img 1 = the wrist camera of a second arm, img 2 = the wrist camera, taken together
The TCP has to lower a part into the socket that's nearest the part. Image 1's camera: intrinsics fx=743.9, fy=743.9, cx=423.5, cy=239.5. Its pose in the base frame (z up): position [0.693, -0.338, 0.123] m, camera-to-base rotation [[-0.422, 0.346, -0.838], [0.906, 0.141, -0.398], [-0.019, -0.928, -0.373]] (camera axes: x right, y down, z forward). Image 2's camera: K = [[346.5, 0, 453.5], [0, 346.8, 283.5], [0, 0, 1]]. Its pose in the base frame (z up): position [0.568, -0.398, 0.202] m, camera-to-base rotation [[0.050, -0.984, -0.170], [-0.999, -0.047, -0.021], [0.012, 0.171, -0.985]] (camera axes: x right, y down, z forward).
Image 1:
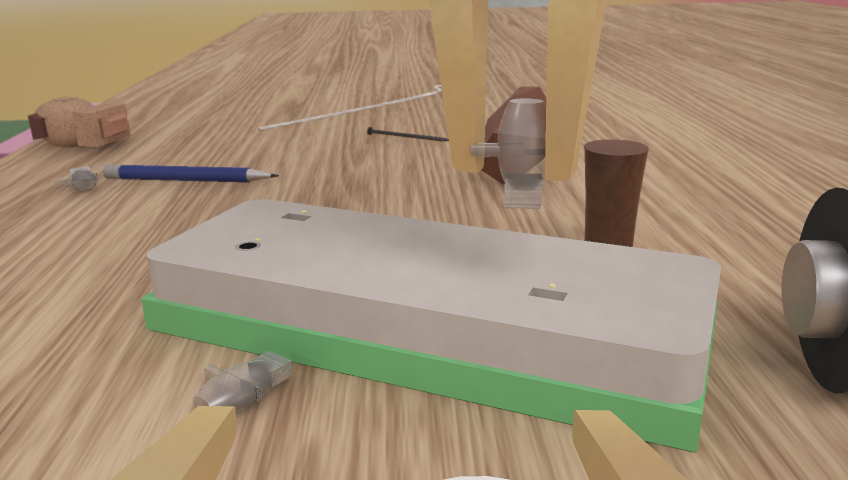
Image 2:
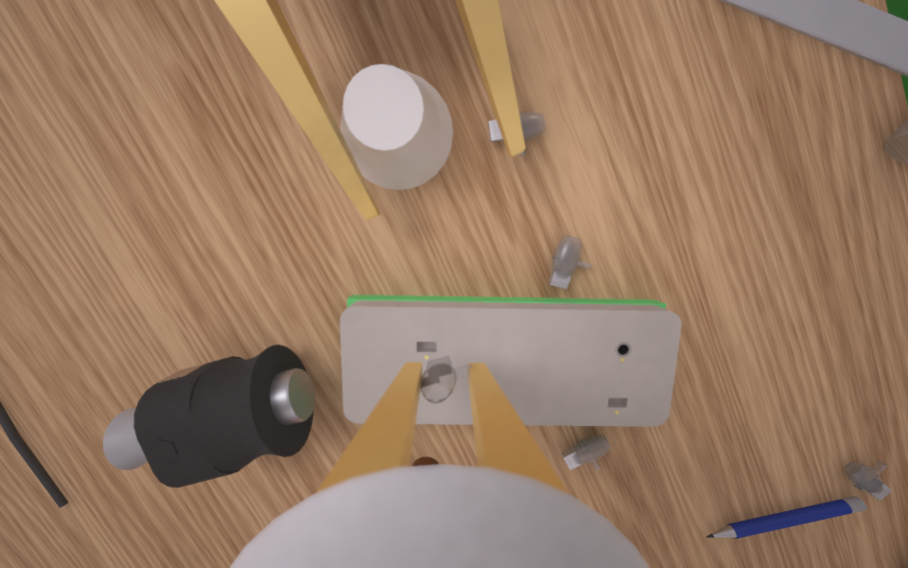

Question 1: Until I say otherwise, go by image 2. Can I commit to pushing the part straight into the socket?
No. Roll the part 18° clockwise, as seen from its tail end. Shift the part 7.4 mm left and 3.3 mm away from the camera. Then push it straight in.
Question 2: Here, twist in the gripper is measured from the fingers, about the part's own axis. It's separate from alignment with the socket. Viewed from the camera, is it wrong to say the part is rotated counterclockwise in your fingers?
No
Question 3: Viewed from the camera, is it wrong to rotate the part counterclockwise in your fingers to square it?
Yes
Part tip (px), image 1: (522, 205)
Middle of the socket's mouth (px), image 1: (547, 294)
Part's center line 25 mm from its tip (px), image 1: (526, 116)
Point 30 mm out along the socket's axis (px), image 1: (552, 195)
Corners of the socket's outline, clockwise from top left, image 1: (532, 287), (567, 293), (563, 301), (527, 295)
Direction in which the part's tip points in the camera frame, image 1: [0.01, 0.93, 0.37]
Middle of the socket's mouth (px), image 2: (426, 347)
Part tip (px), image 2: (440, 363)
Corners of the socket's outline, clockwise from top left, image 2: (416, 341), (436, 342), (436, 352), (416, 351)
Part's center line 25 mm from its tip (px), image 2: (437, 389)
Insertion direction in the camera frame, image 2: [-0.01, -0.17, 0.99]
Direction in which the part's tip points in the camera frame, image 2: [0.00, -0.17, 0.98]
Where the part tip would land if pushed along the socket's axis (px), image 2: (441, 342)
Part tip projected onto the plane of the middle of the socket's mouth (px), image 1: (519, 293)
